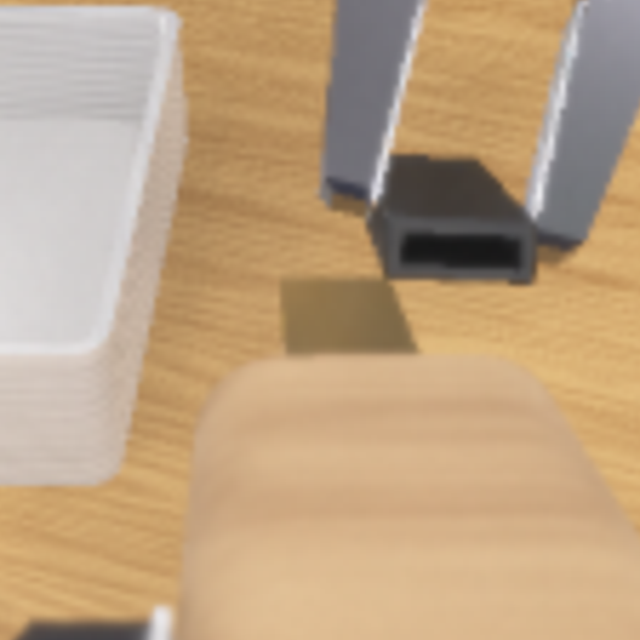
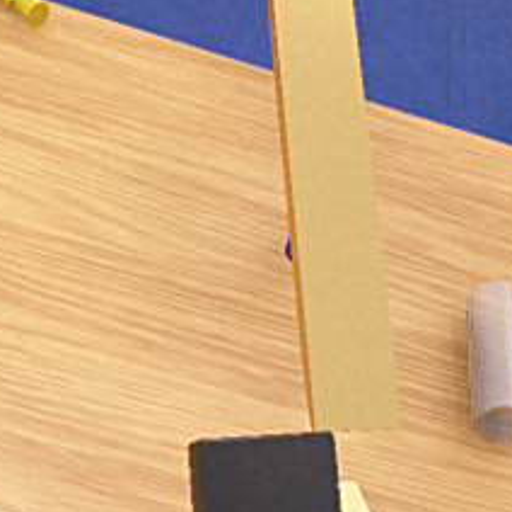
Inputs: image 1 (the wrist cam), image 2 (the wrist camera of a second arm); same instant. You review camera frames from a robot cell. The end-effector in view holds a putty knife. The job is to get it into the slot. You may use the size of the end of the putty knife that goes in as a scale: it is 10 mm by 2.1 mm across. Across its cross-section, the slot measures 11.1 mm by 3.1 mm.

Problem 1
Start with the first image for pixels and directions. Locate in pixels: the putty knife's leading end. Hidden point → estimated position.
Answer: (332, 282)
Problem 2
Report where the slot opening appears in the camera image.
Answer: (461, 250)
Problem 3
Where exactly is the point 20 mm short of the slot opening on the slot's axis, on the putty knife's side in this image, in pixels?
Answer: (486, 290)
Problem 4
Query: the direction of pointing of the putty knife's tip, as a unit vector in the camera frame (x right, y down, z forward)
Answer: [-0.01, -0.08, 1.00]
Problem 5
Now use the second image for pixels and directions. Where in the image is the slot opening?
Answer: (259, 436)
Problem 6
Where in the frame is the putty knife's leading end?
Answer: (356, 430)
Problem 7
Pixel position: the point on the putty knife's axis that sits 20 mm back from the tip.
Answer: (336, 249)
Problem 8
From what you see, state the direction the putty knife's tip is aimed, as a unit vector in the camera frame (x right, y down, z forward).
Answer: [0.07, 0.97, -0.21]
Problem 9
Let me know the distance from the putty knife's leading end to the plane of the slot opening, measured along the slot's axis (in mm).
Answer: 0.2
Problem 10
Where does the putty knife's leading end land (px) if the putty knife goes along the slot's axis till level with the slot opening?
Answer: (356, 432)
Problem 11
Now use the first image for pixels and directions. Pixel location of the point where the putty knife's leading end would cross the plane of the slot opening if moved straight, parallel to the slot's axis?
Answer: (332, 282)
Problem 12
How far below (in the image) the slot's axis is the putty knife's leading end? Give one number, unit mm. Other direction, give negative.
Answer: 2.9
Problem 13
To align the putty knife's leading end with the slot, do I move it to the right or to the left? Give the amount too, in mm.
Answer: 11.8 mm right
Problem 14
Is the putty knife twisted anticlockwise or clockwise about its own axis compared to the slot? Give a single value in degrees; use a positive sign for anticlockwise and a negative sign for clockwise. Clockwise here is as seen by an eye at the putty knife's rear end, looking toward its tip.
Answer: 2.9
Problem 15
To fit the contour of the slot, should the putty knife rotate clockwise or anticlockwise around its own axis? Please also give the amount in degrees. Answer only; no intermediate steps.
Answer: 2.9 degrees clockwise
